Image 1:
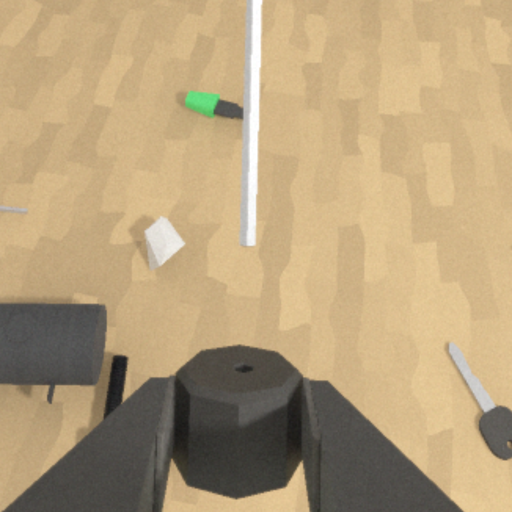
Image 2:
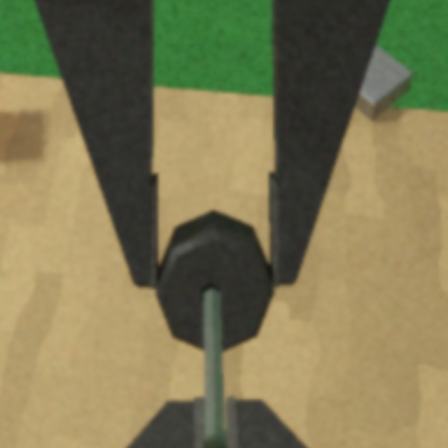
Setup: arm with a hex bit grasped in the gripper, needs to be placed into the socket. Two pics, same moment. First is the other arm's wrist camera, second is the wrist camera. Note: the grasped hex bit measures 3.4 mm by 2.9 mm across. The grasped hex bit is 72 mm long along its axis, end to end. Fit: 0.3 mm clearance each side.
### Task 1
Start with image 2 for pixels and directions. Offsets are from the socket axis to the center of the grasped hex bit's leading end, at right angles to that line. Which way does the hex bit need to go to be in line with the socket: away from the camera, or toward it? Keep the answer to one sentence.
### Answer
It needs to go away from the camera.

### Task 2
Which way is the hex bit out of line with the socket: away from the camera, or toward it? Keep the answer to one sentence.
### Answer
It is out of line toward the camera.

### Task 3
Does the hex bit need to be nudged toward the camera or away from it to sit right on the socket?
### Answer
Away from it
